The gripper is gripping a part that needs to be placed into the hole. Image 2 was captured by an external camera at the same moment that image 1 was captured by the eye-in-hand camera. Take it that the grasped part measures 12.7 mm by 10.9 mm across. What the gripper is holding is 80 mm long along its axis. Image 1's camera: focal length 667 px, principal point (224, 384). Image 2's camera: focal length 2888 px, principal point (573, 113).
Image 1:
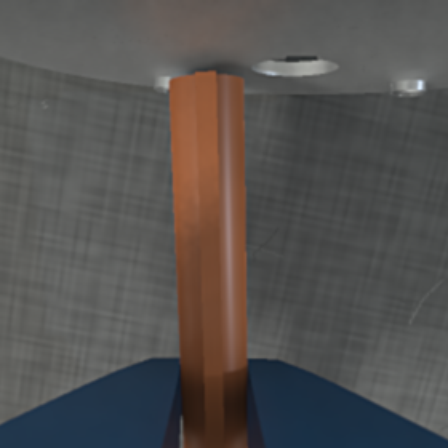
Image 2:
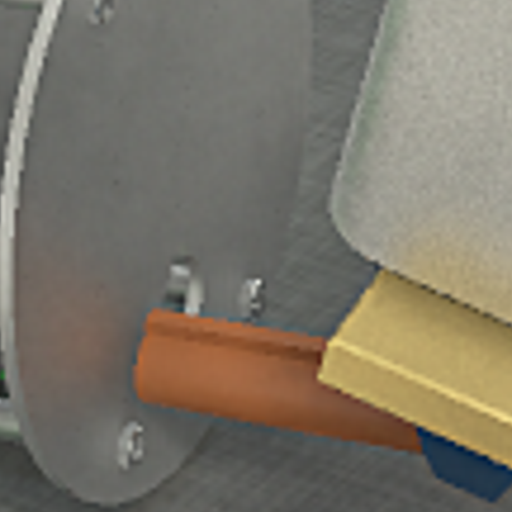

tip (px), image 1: (206, 81)
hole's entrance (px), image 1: (294, 67)
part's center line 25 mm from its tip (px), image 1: (210, 255)
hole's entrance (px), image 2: (182, 301)
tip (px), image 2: (153, 361)
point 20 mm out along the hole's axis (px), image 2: (323, 328)
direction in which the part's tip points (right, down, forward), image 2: [-0.96, -0.14, 0.24]
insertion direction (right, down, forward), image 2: [-0.95, -0.16, 0.27]
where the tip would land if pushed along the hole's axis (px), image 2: (140, 358)
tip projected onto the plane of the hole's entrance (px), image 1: (206, 68)
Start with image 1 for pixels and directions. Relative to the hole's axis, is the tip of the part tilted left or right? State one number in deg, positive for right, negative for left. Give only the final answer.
-2
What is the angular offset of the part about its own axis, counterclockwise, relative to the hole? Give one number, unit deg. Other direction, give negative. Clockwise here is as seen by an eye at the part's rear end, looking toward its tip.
2
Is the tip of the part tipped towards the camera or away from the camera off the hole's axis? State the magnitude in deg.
0°
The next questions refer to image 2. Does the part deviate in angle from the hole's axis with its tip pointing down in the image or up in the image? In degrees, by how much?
1° down
